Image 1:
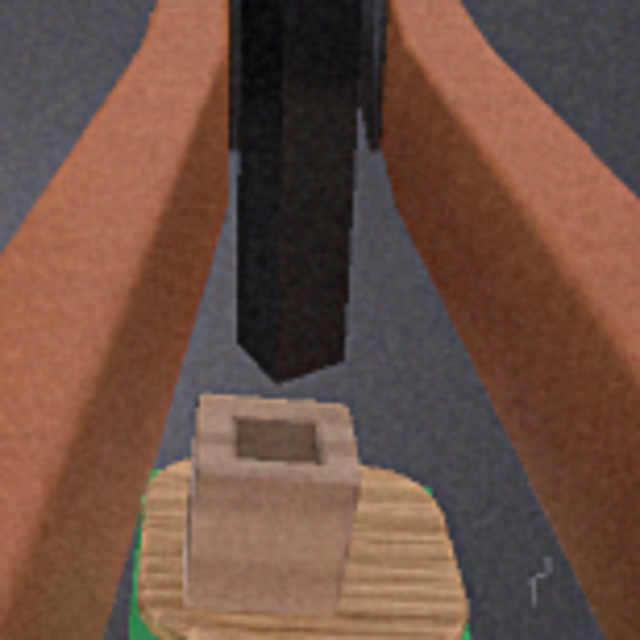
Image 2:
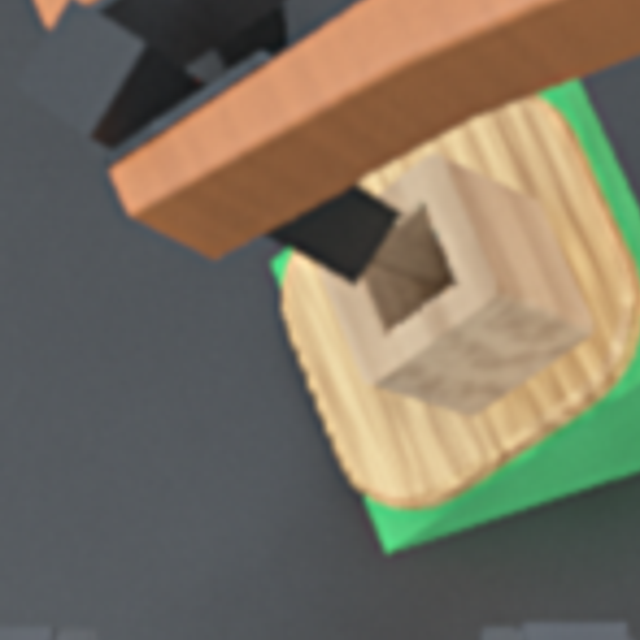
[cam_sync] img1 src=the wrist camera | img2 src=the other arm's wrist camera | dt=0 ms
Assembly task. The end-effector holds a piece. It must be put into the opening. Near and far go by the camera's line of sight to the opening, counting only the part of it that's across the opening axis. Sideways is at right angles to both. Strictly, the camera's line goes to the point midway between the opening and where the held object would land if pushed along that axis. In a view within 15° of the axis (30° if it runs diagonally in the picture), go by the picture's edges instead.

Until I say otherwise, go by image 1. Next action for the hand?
Swing the piece's rear end 4.7 degrees right and 10.9 degrees to the far side, pivoting on its leading end. Turn it 28.1 degrees clockwise, as seen from its rear end. Move the piece 2 mm to the far side. Then guide it straight in.

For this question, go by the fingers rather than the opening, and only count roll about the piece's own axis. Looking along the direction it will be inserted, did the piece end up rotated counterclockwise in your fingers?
Yes

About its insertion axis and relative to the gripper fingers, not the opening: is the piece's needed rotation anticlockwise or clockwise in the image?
clockwise

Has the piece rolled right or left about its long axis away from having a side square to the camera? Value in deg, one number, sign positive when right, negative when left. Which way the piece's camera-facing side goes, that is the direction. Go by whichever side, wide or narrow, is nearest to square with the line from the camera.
31.5
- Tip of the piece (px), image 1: [290, 352]
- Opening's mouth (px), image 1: [277, 437]
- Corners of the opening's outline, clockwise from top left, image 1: [234, 413], [316, 419], [322, 462], [235, 456]
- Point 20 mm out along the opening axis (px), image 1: [299, 274]
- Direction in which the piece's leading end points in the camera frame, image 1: [0.00, 0.93, 0.38]
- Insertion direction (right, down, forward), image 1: [-0.10, 0.97, 0.21]
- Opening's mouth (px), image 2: [402, 269]
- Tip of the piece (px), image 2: [347, 228]
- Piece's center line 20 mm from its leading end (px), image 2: [252, 170]
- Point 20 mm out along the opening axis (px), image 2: [277, 220]
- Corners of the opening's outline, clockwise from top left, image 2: [351, 257], [421, 204], [454, 281], [383, 333]
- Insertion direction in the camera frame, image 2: [0.59, 0.08, 0.80]
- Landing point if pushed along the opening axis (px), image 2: [419, 257]
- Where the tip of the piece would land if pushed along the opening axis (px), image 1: [276, 447]
